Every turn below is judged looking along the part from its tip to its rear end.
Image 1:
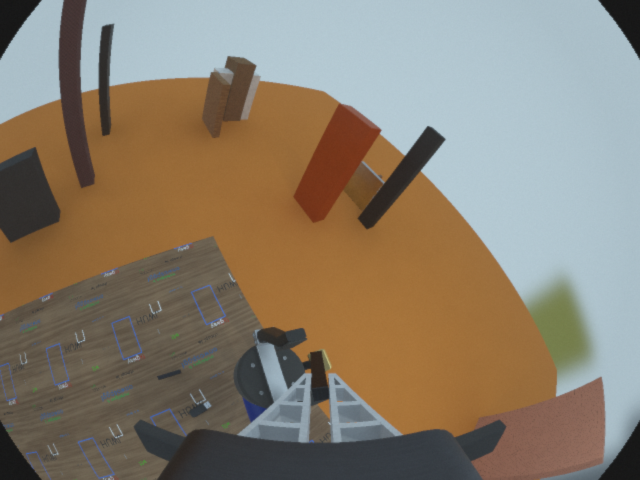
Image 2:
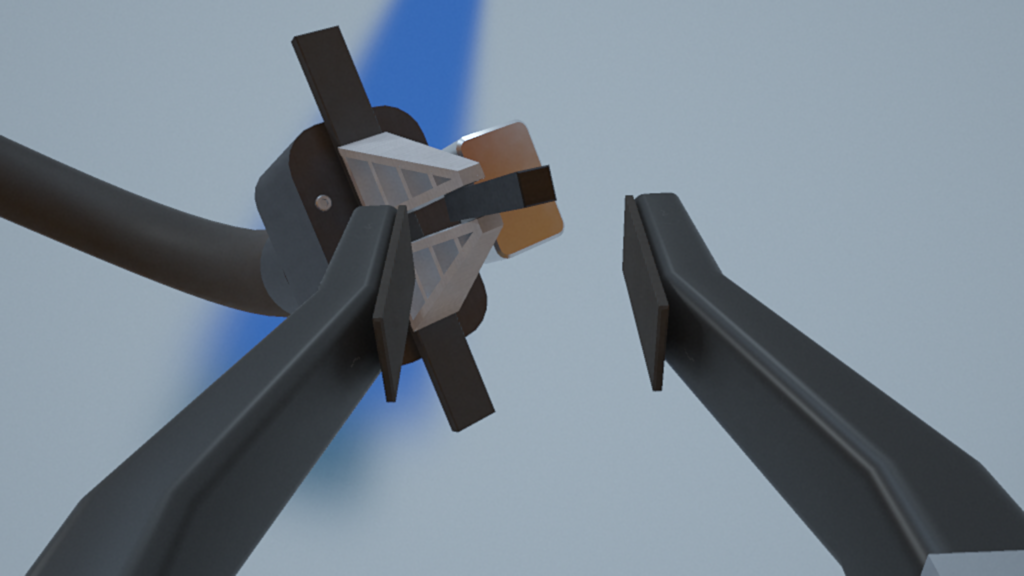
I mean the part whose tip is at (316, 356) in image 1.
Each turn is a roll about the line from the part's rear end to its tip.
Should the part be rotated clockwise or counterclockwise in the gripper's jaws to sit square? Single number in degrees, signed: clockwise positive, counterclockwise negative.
-8
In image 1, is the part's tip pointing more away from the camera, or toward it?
Away
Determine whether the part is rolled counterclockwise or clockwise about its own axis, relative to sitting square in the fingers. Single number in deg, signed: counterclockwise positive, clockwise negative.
-8
